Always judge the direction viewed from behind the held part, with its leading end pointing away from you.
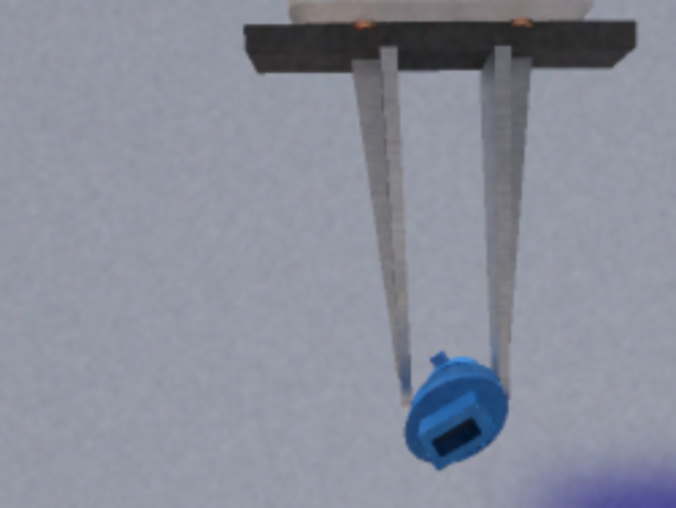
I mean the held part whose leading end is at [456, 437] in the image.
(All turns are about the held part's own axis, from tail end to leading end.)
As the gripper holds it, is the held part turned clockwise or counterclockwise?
clockwise
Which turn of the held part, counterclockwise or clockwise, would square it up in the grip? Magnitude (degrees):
counterclockwise, 29°
